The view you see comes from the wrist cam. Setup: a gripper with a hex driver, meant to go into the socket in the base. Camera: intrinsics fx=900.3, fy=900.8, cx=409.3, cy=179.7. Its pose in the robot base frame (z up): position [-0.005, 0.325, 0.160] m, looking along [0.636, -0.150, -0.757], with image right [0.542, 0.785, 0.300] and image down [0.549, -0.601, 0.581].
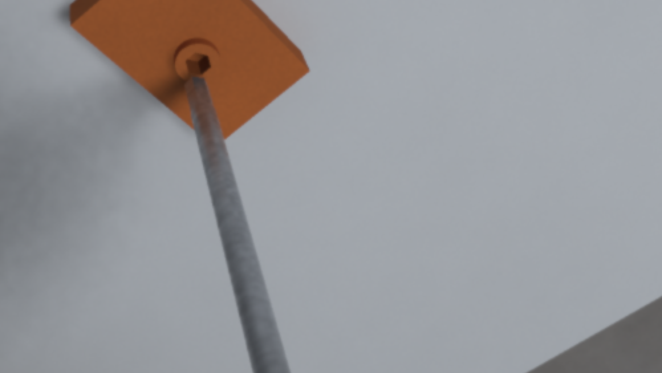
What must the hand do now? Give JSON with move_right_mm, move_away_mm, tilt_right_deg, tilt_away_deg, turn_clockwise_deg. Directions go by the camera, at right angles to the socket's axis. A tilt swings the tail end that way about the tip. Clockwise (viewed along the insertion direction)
{"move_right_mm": 1.3, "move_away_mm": -3.1, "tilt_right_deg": -1, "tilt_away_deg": 1, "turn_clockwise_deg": 8}
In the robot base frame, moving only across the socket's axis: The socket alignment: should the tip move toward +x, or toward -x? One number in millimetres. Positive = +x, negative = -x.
-2
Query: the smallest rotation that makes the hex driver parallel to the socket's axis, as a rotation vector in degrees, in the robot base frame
[1, 0, 0]
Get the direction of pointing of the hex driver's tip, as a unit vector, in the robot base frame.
[0.01, -0.02, -1.00]
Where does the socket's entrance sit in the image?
[198, 64]
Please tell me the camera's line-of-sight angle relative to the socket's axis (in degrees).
29 degrees
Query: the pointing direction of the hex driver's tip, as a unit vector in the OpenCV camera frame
[-0.31, -0.57, 0.76]
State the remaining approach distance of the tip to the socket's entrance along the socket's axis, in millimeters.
2 mm
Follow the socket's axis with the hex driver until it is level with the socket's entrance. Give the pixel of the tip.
[194, 79]
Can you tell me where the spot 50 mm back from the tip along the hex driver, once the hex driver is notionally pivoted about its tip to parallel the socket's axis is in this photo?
[238, 261]
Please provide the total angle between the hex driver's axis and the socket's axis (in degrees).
1 degree
